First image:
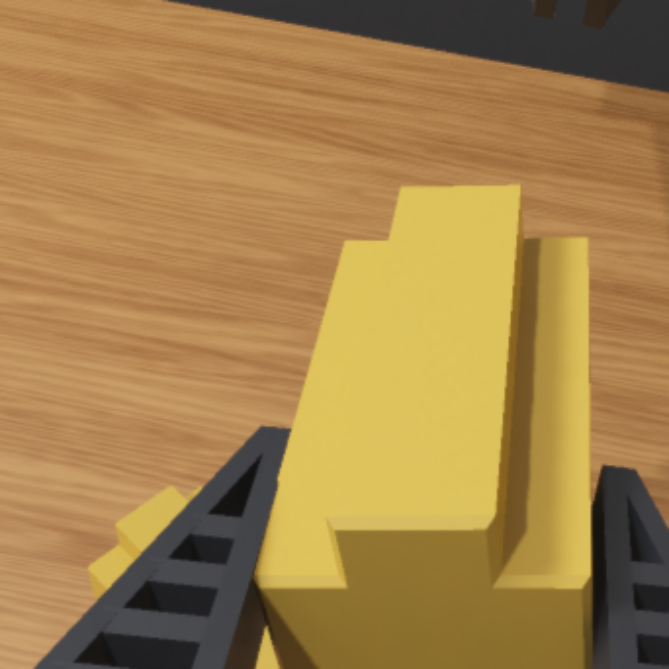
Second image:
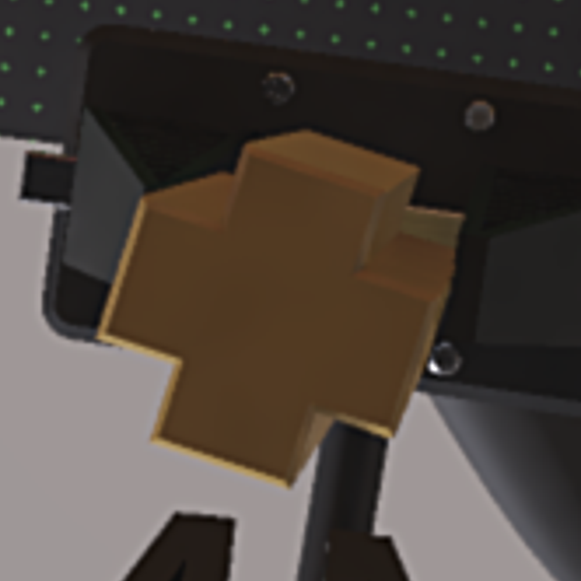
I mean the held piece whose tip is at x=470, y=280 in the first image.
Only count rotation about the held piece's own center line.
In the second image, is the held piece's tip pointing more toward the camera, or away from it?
Toward
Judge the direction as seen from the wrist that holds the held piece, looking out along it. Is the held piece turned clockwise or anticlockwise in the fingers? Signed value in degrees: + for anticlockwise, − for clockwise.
10
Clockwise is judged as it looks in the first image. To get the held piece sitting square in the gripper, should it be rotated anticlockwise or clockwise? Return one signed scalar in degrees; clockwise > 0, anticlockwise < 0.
10
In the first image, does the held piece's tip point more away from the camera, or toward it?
Away
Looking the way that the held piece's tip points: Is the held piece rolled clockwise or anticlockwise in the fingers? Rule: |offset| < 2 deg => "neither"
Anticlockwise
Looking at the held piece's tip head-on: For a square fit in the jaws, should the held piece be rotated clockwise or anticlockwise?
Anticlockwise
